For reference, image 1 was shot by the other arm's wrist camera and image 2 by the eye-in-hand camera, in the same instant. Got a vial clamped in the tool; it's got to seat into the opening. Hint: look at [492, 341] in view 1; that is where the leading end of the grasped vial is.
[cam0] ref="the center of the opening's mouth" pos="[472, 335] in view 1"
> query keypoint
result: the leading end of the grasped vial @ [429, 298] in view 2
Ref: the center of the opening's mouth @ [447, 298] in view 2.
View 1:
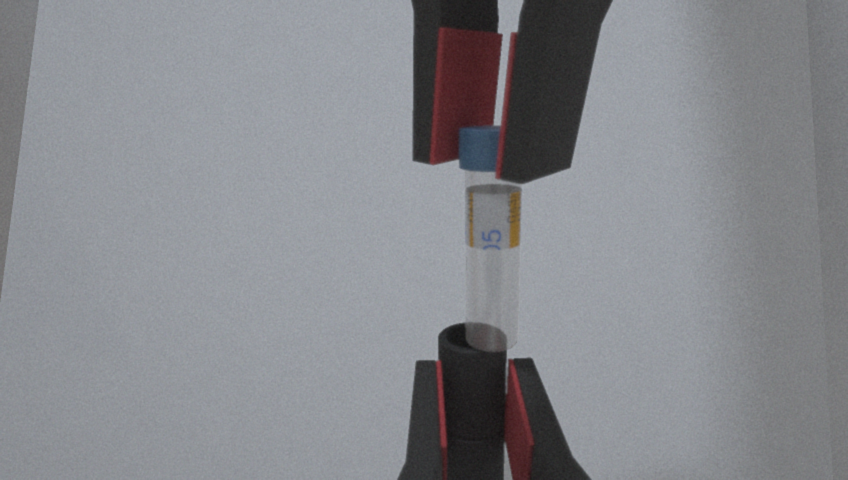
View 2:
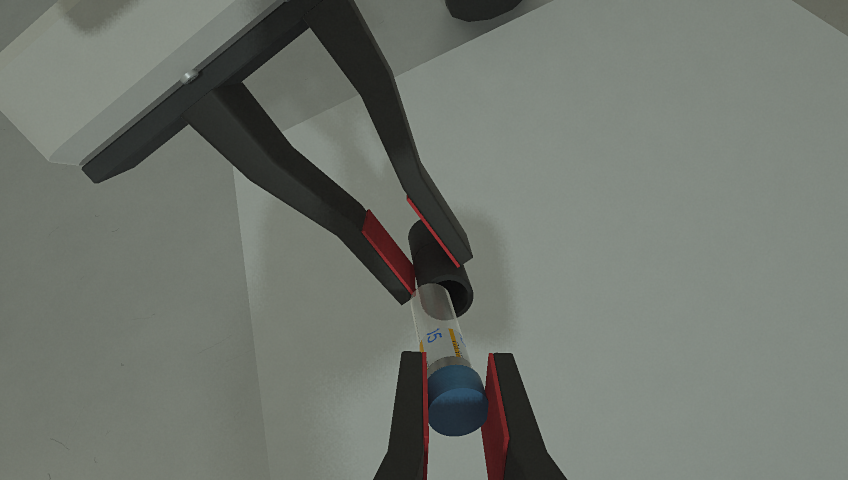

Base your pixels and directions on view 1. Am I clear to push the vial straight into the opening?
Not yet. Move the vial 4.5 mm left and 3.0 mm to the far side. Then guide it straight in.
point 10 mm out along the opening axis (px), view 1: [472, 296]
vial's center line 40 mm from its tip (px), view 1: [493, 167]
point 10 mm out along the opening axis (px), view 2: [452, 316]
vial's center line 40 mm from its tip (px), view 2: [452, 388]
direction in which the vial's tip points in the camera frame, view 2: [-0.13, -0.45, 0.89]
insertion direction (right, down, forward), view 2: [-0.11, -0.44, 0.89]
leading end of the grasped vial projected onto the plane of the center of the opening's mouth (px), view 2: [429, 298]
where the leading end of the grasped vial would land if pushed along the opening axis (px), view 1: [492, 342]
